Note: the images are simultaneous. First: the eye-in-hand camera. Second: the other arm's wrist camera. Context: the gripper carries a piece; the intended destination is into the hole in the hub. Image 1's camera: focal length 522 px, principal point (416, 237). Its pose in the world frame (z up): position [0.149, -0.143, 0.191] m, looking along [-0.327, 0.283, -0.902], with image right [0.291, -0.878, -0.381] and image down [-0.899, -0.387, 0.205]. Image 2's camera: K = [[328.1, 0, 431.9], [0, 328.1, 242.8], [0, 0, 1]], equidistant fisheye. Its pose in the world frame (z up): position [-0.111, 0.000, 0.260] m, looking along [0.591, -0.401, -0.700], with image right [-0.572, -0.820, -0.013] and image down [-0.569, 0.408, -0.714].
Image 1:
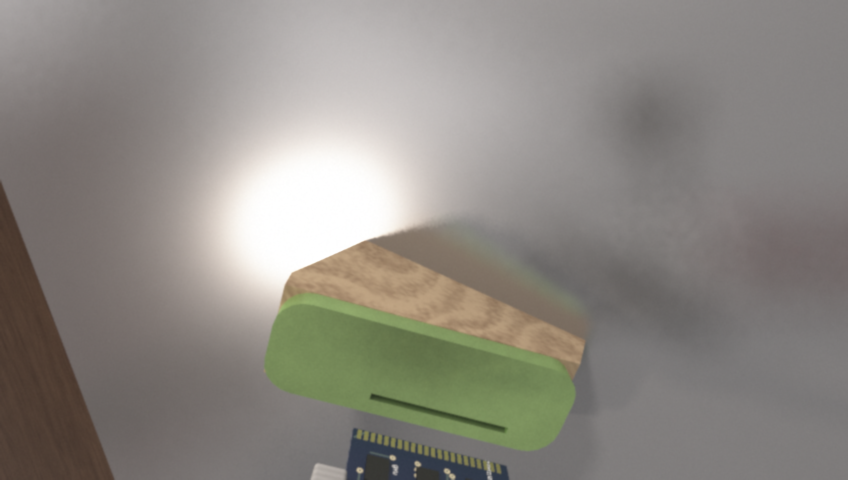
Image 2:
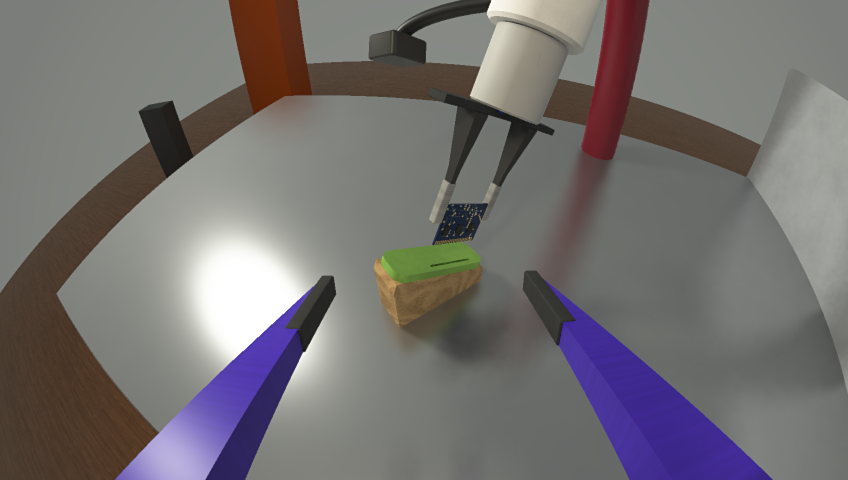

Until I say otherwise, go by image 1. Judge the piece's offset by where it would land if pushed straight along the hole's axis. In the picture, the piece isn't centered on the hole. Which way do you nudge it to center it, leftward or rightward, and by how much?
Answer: Rightward, 3 mm
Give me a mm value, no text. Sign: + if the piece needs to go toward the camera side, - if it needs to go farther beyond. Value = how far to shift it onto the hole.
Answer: -4
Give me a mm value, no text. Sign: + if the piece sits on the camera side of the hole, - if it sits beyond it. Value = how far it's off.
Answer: 4
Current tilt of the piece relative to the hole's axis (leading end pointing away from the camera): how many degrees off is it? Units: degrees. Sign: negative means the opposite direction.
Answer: 0
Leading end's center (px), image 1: (430, 448)
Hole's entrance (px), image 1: (439, 413)
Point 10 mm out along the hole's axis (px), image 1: (440, 434)
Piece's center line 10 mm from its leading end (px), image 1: (430, 474)
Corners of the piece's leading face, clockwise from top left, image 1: (354, 427), (505, 464), (503, 468), (353, 431)
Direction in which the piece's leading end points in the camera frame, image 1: [0.01, -0.34, 0.94]
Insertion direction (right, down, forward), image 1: [0.00, -0.34, 0.94]
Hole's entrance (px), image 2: (450, 262)
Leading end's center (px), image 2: (453, 242)
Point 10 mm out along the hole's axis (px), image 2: (454, 253)
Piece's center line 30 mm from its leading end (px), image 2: (465, 212)
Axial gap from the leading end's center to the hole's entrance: 20 mm
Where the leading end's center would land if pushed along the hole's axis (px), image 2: (445, 261)
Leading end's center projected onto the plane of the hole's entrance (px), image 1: (428, 403)
